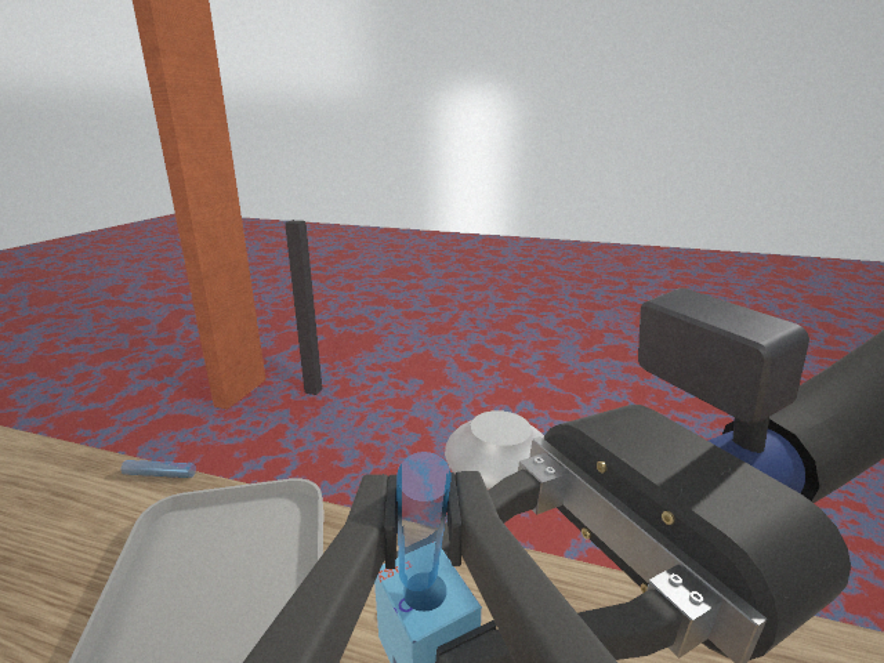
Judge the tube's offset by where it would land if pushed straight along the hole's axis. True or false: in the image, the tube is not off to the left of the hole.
False
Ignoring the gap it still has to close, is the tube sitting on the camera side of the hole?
No
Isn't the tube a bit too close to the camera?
No
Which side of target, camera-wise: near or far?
Far.
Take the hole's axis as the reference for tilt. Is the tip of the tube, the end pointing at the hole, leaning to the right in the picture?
No
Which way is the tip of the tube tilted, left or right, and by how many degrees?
Left, 2 degrees
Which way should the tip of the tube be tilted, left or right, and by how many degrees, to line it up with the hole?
Right, 2 degrees
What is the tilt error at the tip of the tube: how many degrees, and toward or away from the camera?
21° away from the camera
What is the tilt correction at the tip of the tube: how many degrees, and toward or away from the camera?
21° toward the camera
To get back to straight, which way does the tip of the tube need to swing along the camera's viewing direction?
Toward the camera
